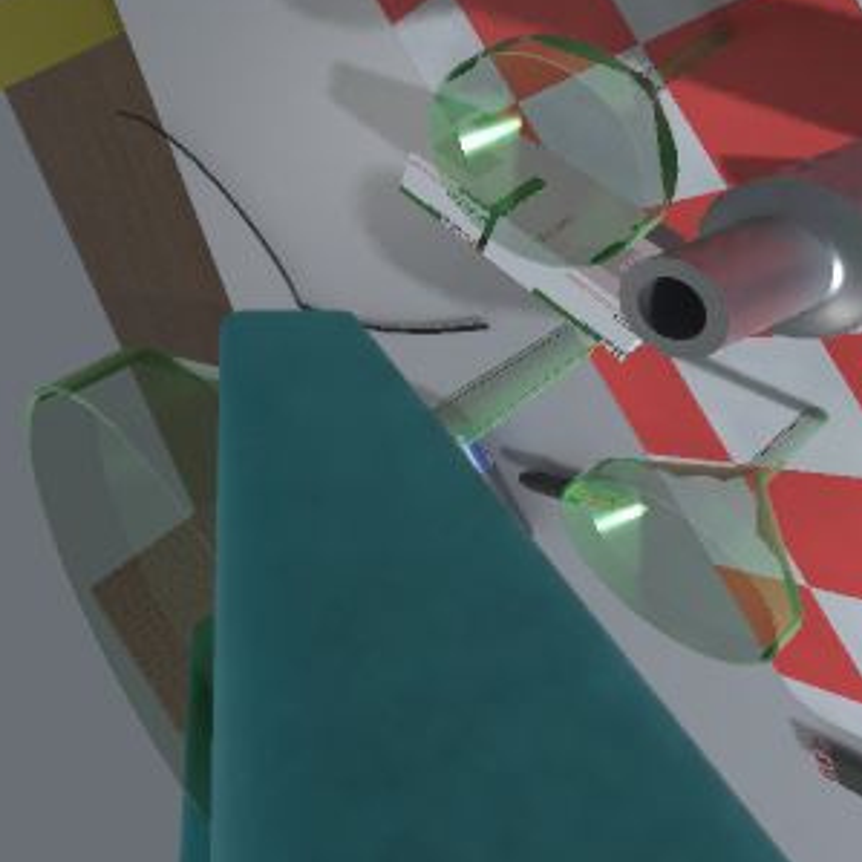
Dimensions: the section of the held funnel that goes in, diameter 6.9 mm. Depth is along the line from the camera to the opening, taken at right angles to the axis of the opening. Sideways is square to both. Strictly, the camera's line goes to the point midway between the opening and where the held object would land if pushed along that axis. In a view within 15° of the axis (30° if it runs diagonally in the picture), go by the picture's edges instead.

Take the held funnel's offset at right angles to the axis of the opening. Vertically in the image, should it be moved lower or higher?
Lower
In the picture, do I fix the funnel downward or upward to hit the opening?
Fix it downward in the picture.
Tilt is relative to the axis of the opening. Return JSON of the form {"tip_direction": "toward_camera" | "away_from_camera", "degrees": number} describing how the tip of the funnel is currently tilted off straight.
{"tip_direction": "away_from_camera", "degrees": 4}
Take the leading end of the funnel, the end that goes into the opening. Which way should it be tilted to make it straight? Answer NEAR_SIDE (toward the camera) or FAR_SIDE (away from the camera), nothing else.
NEAR_SIDE
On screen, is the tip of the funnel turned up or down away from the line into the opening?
up
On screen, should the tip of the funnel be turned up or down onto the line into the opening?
down
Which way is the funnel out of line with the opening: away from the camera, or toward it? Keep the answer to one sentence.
It is out of line away from the camera.
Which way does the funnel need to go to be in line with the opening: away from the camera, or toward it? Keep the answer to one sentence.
It needs to go toward the camera.
